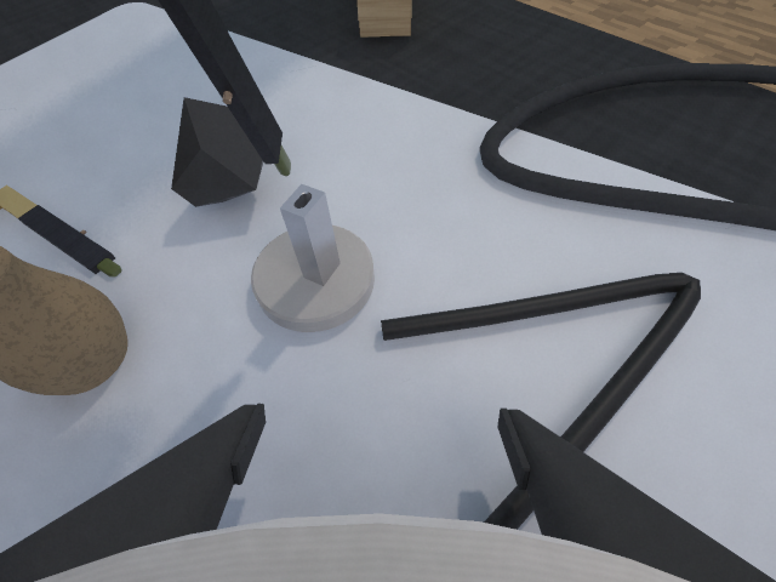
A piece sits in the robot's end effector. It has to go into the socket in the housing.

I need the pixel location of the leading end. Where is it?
[287, 170]

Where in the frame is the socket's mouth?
[302, 200]

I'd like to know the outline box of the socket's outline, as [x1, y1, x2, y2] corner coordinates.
[293, 192, 311, 207]

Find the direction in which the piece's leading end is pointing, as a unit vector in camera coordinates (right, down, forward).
[0.17, 0.39, 0.91]

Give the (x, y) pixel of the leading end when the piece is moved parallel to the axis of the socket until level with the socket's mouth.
[296, 201]

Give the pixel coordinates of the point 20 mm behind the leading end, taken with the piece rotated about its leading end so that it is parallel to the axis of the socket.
[262, 86]

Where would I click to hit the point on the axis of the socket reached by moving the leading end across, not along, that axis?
[293, 168]

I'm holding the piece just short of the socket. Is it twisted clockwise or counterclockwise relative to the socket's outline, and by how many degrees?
Counterclockwise, 26 degrees.

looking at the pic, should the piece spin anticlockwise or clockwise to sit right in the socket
clockwise

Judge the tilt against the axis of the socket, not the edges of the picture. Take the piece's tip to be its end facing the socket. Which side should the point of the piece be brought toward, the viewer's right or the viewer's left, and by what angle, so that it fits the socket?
The viewer's left, 10°

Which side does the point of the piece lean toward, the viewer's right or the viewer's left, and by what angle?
The viewer's right, 10°

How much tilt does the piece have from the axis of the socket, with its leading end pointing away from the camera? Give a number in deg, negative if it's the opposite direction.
8
